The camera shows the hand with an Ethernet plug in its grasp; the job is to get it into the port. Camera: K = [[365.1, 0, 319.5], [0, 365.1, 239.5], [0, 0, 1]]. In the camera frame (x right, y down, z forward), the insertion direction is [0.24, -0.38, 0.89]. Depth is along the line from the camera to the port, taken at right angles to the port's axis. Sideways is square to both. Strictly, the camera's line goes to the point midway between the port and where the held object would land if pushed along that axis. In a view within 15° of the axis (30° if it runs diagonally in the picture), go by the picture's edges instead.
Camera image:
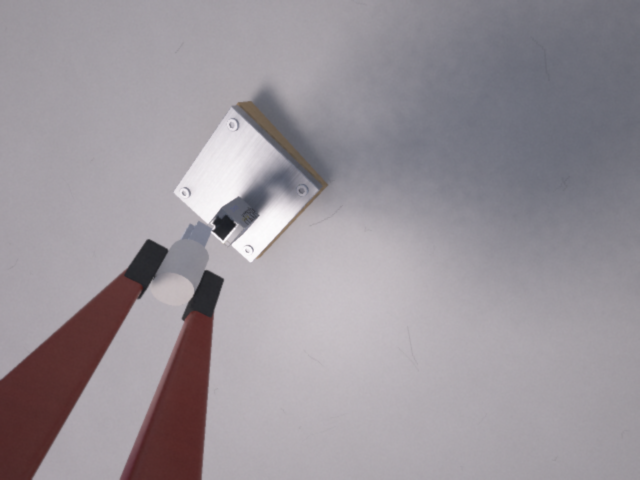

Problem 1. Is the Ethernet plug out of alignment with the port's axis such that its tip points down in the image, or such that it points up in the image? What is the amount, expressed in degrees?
up, 18°
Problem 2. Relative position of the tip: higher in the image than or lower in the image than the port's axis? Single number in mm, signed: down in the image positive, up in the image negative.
-4.3
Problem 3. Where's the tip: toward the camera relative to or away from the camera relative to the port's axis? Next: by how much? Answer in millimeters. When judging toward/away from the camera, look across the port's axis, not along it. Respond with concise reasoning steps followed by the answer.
Tip at (199, 233), port at (224, 228)
Gap along the axis ≈ 10.2 mm
Pushed straight in, it lands at (211, 225)
Its miss has a component of 8.2 px away from the camera
Scale that way ≈ 1.85 px/mm
Offset = 8.2 / 1.85 = 4.4 mm
Final answer: away, 4.4 mm
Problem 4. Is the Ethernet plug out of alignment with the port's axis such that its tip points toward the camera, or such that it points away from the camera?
away
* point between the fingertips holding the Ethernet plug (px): (183, 264)
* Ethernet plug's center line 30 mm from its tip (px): (176, 281)
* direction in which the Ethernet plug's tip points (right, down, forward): [0.00, -0.57, 0.82]
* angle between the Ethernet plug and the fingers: 0°
